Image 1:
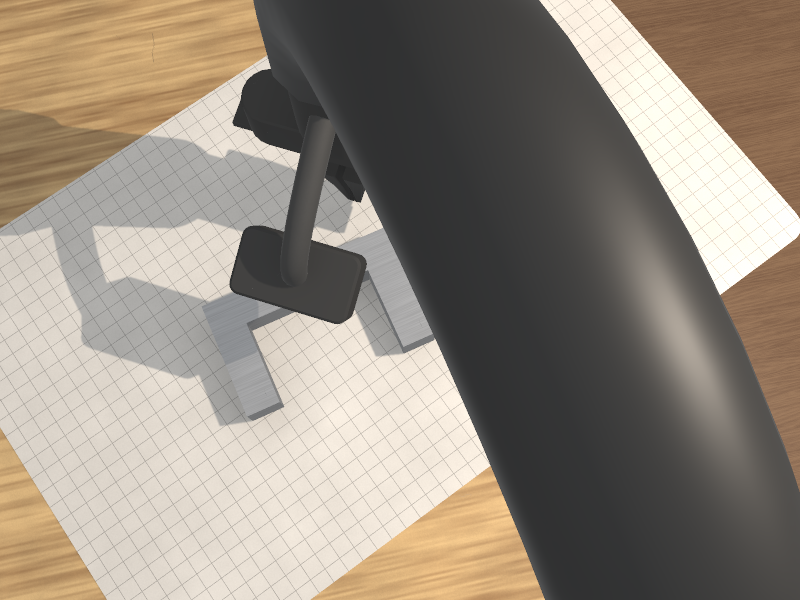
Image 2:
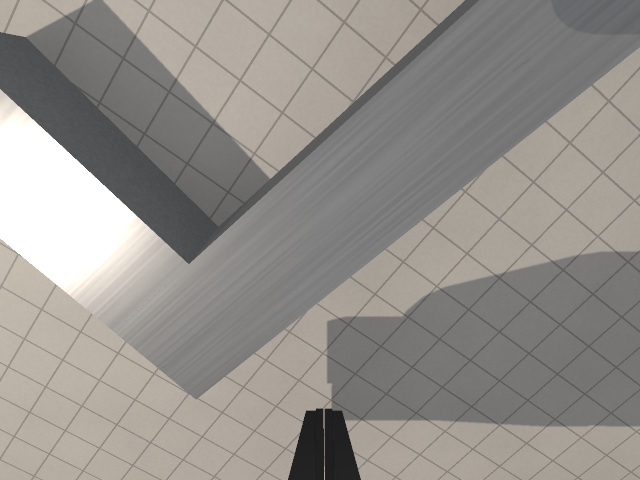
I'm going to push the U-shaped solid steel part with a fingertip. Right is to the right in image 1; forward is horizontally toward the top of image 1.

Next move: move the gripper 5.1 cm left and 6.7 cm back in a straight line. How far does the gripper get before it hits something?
About 4.9 cm
